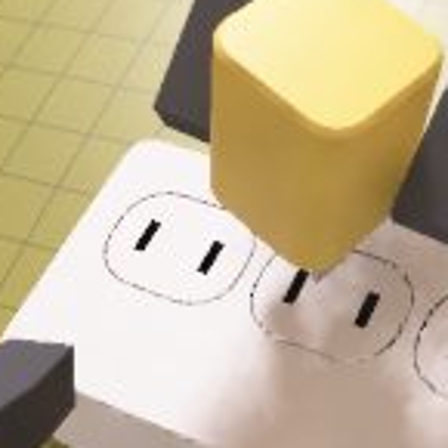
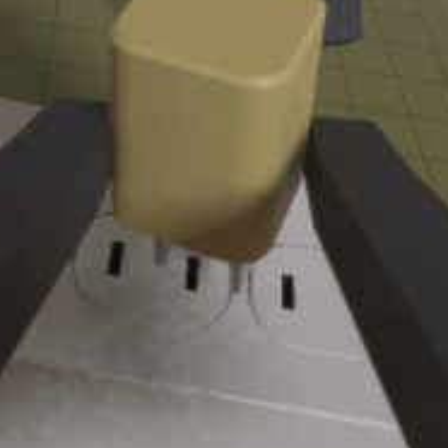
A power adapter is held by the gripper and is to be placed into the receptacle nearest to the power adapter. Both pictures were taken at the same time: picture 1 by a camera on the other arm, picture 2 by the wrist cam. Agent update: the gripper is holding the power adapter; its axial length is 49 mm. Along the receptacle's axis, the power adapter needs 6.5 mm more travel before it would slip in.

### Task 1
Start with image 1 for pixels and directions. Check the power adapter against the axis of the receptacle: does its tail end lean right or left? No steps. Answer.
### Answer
Right
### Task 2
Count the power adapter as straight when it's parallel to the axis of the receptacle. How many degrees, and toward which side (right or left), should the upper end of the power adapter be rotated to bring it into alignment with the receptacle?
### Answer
9° to the left
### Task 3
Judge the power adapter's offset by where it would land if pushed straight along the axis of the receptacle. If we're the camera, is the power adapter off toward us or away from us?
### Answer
away from us
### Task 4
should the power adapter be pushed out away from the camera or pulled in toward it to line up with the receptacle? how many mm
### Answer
pulled in toward the camera, 6.6 mm
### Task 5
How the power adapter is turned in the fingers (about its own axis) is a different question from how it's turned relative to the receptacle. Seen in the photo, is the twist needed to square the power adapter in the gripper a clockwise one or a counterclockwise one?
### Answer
It's a counterclockwise twist.
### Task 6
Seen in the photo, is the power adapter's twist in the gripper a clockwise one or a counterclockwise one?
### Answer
It's a clockwise twist.
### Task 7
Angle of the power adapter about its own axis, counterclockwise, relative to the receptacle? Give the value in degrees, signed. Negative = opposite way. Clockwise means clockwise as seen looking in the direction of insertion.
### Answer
-19
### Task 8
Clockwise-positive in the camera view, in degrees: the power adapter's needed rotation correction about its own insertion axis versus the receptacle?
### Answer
-19°
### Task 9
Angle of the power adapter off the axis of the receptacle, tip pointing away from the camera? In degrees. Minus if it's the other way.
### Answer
5
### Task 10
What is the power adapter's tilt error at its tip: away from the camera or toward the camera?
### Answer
The tip is off by 5° away from the camera.
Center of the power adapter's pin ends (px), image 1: (298, 246)
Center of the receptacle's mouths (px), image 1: (331, 298)
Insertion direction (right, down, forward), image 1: [0.03, 0.63, 0.77]
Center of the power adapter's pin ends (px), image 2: (203, 265)
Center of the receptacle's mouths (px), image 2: (154, 266)
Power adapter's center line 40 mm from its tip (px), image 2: (217, 63)
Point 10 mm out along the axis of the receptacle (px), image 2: (166, 223)
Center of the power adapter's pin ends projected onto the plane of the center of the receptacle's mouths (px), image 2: (194, 292)
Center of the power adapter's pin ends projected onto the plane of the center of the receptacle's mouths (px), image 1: (302, 268)
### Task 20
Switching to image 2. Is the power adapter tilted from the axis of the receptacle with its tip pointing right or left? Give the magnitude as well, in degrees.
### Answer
Right, 10 degrees
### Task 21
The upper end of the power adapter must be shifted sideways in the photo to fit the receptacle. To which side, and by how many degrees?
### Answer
Right, 10°
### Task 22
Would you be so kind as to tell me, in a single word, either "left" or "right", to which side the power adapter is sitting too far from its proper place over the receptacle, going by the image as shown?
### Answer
right
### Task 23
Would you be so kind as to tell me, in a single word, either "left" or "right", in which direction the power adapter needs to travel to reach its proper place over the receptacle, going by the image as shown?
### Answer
left
